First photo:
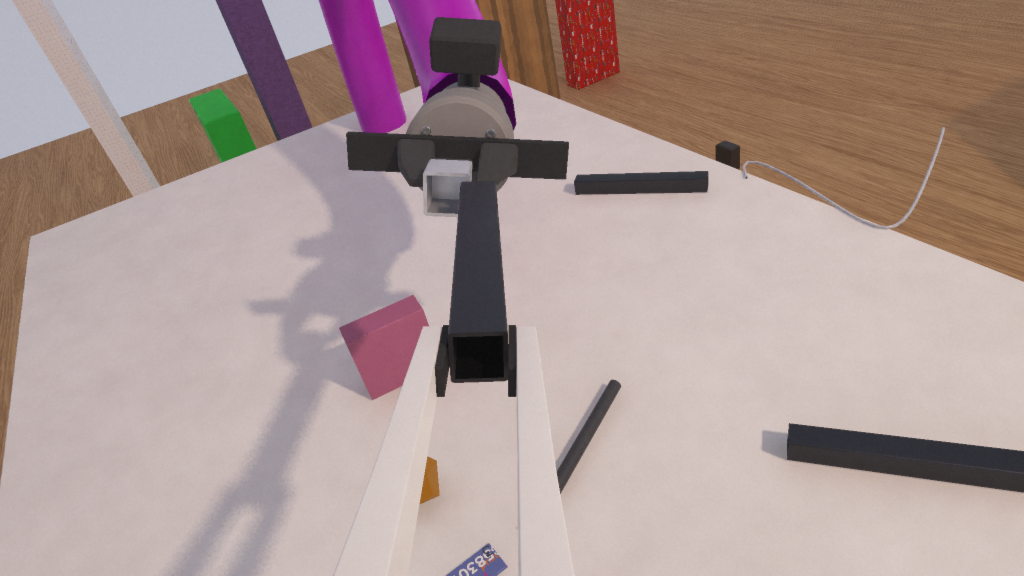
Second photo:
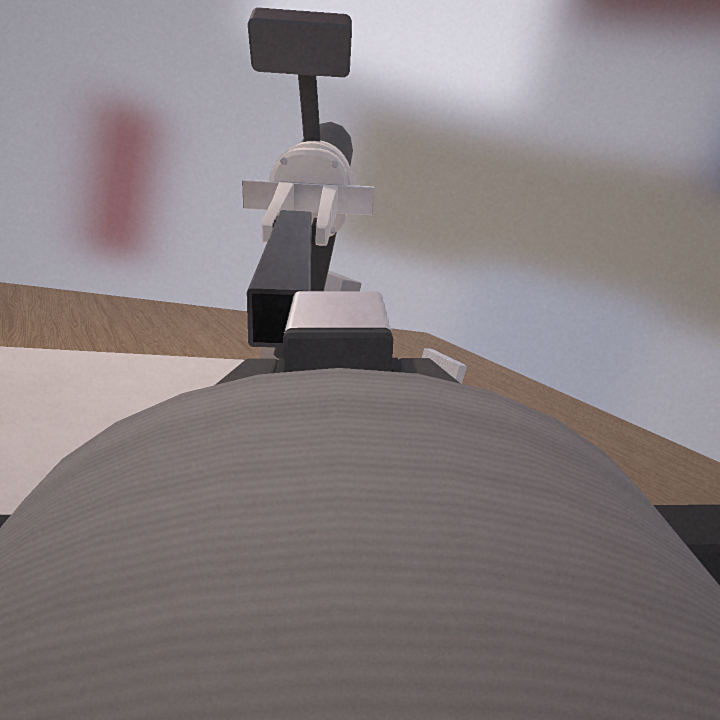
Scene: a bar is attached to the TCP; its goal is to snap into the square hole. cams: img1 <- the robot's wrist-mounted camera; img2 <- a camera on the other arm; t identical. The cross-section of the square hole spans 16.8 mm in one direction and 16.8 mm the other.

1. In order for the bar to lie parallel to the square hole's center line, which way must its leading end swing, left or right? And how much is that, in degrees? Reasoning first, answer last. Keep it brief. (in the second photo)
Leading end at (278, 319)
50 mm back along its center line: (288, 266)
If it were straight, that would be at (295, 264)
The difference has a component of 6.6 px left
At about 3.01 px/mm, that's 6.6 / 3.01 = 2.2 mm
Its back end leans asin(2.2 / 50) = 3° that way, so its leading end points right
Final answer: 3° left
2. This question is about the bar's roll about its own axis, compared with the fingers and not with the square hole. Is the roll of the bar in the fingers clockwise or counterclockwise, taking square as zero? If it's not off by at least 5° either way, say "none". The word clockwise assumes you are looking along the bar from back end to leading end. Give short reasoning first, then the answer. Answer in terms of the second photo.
Across its leading end, its midline runs from (247, 318) to (310, 320)
Square in the fingers, that would run from (247, 318) to (310, 319)
So it's rolled about 0°
Final answer: none
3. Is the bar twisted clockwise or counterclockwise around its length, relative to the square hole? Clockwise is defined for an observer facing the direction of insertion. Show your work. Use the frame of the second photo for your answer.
Across its leading end, its midline runs from (247, 318) to (310, 320)
Matched to the square hole, that would run from (247, 319) to (310, 318)
So it's rolled about 3° counterclockwise
Final answer: Counterclockwise
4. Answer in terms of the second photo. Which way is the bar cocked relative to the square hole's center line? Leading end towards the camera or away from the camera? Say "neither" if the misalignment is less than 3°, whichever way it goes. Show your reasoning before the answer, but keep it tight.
Leading end at (278, 319)
50 mm back along its center line: (288, 266)
If it were straight, that would be at (295, 264)
The difference has a component of 3.4 px away from the camera
At about 2.9 px/mm, that's 3.4 / 2.9 = 1.2 mm
Its back end leans asin(1.2 / 50) = 1° that way, so its leading end points towards the camera
Final answer: neither
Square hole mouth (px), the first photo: (446, 195)
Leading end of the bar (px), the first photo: (478, 198)
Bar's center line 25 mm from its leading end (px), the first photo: (478, 219)
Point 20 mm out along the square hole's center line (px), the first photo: (441, 209)
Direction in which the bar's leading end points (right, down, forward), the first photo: [-0.05, -0.45, 0.89]
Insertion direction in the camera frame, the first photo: [0.00, -0.43, 0.90]
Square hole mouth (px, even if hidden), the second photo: (338, 332)
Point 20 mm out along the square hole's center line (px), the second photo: (338, 303)
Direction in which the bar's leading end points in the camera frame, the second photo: [0.08, 0.42, -0.90]
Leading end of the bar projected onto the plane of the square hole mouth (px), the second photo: (276, 328)
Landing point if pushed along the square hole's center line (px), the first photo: (479, 194)
